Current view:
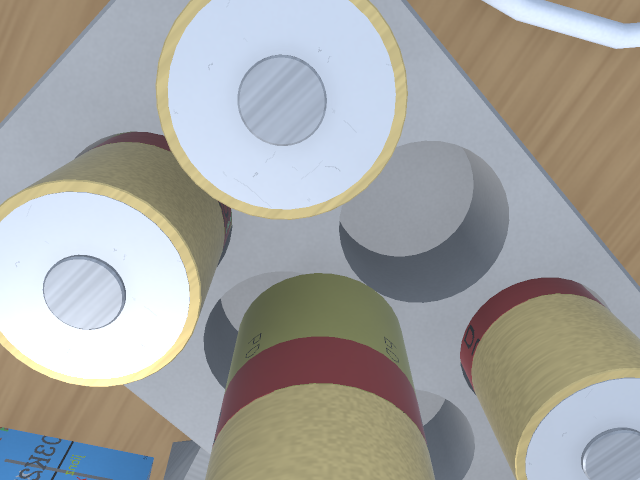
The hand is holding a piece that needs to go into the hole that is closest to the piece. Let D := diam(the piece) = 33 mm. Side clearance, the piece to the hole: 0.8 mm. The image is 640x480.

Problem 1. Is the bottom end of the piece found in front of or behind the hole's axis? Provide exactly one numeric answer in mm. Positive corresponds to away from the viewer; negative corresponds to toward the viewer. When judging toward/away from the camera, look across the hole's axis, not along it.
-5
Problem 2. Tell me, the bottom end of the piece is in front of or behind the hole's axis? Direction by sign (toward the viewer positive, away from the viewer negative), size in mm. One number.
5
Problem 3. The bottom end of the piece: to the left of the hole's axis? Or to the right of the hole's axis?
Right
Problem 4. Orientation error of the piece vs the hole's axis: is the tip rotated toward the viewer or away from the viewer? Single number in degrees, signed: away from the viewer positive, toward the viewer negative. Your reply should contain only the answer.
-4.6
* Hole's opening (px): (283, 344)
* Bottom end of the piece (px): (320, 345)
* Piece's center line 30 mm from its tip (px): (320, 456)
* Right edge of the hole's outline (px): (363, 344)
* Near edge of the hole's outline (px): (283, 271)
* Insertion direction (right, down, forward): [-0.03, -0.34, 0.94]
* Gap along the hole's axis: 9 mm
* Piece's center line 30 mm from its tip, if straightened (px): (325, 444)
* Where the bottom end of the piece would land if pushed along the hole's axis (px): (318, 324)
